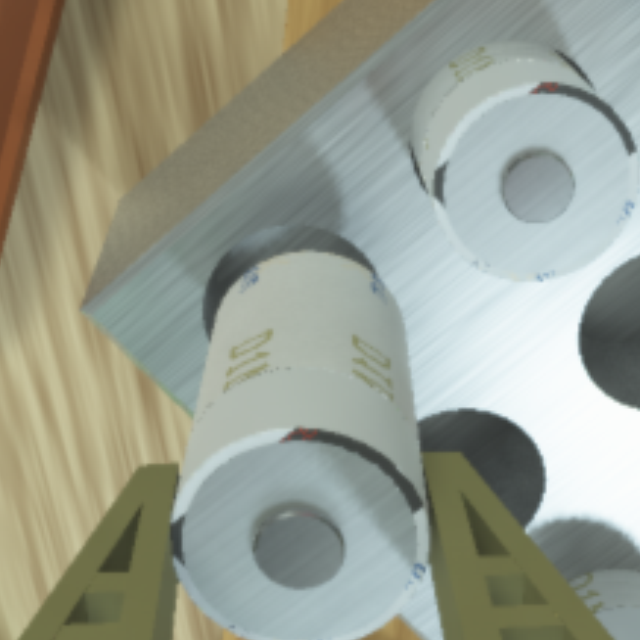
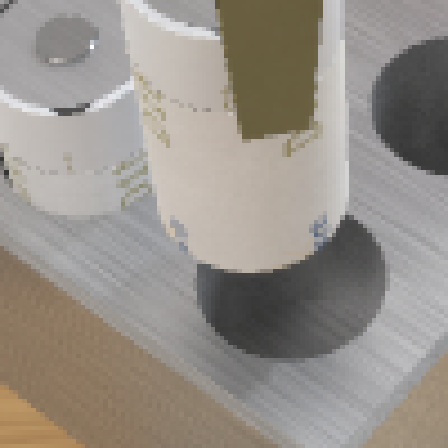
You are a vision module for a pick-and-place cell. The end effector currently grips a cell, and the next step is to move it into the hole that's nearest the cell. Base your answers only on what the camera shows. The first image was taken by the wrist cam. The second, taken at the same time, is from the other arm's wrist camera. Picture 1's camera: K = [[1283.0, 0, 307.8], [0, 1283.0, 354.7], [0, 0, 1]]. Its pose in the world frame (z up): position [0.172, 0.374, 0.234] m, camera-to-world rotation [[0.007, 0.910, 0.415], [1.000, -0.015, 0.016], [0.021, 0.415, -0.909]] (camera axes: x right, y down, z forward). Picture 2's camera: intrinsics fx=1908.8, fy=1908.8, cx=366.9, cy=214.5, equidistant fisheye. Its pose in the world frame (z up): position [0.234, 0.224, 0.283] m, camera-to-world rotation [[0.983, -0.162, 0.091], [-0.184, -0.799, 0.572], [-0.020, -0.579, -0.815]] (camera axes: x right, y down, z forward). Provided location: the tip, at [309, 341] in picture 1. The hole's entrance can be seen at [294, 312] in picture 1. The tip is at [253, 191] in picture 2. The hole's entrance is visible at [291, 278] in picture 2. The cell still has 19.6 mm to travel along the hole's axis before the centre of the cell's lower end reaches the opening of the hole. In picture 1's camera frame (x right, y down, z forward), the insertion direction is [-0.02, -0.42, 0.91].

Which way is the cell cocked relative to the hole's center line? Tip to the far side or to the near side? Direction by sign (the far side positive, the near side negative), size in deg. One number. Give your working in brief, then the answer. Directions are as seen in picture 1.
If it were straight, the cell would be seen about 24° from end-on
It's seen about 24° from end-on
Its tail end leans 24 - 24 = 0°
Final answer: 0

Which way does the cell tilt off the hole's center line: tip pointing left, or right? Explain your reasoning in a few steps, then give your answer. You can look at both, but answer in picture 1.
Tip at [309, 341]
50 mm back along its center line: [299, 545]
If it were straight, that would be at [321, 545]
The difference has a component of 21.5 px left
At about 10.09 px/mm, that's 21.5 / 10.09 = 2.1 mm
Its tail end leans asin(2.1 / 50) = 2° that way, so its tip points right
Final answer: Right

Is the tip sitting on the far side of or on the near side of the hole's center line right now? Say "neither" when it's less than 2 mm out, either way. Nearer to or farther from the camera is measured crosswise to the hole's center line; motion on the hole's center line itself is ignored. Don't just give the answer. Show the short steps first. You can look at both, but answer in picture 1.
Picture 1: tip at [309, 341], hole at [294, 312]
Picture 2: tip at [253, 191], hole at [291, 278]
Let g be the gap along the axis, d the offset away from picture 1's camera, and s the offset to the right in picture 1
s ≈ 2.0 mm
In picture 1 it looks 4.0 mm out along the axis: 0.38 g + 0.92 d - 0.01 s = 4.0
In picture 2 it looks 12.1 mm out along the axis: 0.55 g + 0.09 d + 0.83 s = 12.1
Solving: g = 19.6 mm, d = -3.7 mm
Final answer: Near side
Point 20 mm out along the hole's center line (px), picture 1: [296, 369]
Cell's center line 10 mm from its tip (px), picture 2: [248, 149]
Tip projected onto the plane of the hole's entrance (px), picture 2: [262, 272]
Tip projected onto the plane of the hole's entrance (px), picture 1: [306, 287]

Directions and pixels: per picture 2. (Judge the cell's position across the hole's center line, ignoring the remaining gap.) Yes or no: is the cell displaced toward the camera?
No

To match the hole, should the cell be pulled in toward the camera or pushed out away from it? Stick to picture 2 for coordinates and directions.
Pulled in
